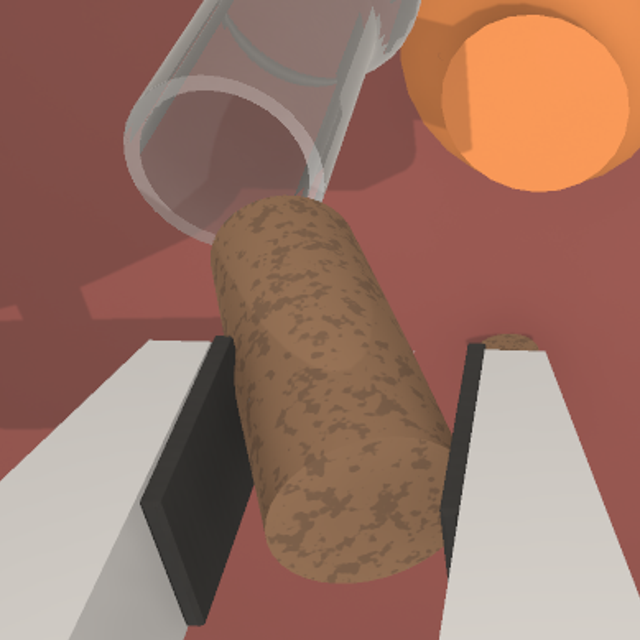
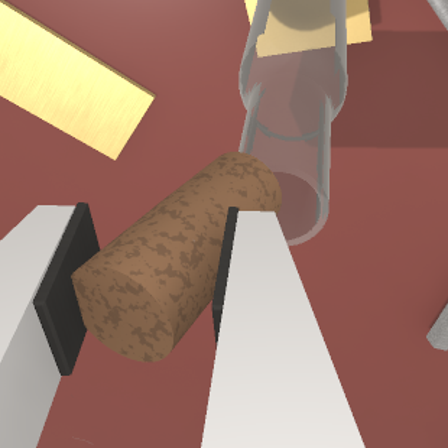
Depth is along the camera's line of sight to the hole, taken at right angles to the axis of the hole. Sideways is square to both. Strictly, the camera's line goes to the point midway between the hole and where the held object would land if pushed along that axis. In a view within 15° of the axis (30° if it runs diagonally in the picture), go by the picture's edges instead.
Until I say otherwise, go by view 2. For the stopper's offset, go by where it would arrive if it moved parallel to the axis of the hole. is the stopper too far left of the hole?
yes
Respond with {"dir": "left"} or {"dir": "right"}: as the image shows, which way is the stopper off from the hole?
{"dir": "left"}
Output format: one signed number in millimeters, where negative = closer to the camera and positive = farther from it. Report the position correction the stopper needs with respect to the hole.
7
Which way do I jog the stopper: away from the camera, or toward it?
away
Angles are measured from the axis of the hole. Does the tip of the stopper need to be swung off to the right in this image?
No.
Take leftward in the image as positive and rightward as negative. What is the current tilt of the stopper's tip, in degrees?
-22°
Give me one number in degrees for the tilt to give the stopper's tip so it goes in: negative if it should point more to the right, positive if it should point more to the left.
+22°
